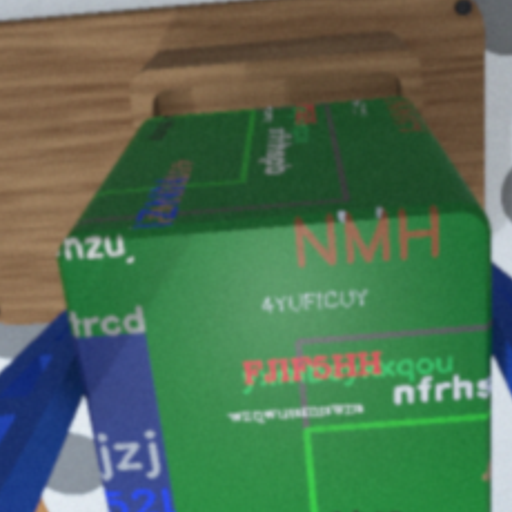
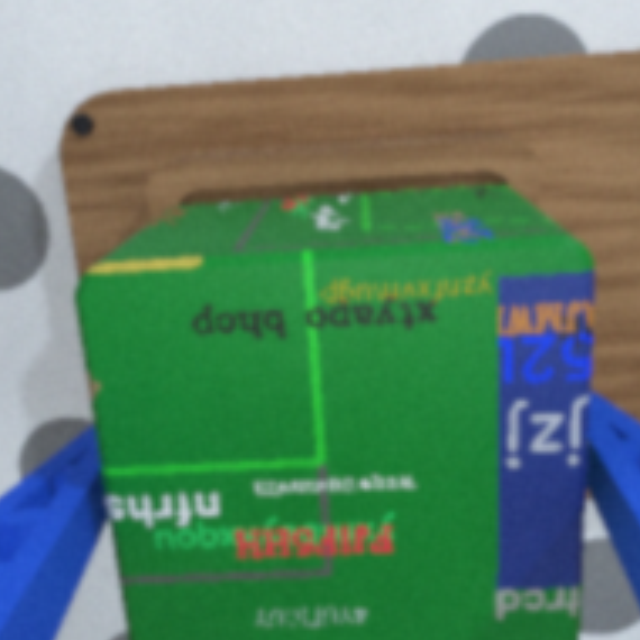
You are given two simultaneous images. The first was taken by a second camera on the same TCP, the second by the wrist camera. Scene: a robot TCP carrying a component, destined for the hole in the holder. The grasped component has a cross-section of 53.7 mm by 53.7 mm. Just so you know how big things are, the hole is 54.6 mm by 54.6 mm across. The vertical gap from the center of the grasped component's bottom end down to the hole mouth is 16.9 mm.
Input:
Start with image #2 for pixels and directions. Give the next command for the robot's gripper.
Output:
It's lined up and straight, so slide it straight in.
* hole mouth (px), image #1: x=285, y=195
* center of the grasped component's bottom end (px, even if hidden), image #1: x=287, y=232
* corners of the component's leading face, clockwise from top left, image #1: x=141, y=121, x=411, y=98, x=419, y=332, x=176, y=350
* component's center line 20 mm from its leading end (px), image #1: x=287, y=287
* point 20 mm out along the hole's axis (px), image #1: x=285, y=238
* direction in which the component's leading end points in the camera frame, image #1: [0.00, -0.27, 0.96]
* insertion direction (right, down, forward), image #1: [0.00, -0.27, 0.96]
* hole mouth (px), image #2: x=349, y=344
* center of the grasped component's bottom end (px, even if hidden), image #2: x=346, y=372
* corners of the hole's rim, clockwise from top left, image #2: x=173, y=191, x=511, y=168, x=508, y=483, x=208, y=496
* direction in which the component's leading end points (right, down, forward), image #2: [0.05, -0.38, 0.92]
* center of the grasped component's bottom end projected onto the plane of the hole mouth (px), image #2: x=347, y=343
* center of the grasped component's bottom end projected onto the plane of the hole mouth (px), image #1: x=286, y=196
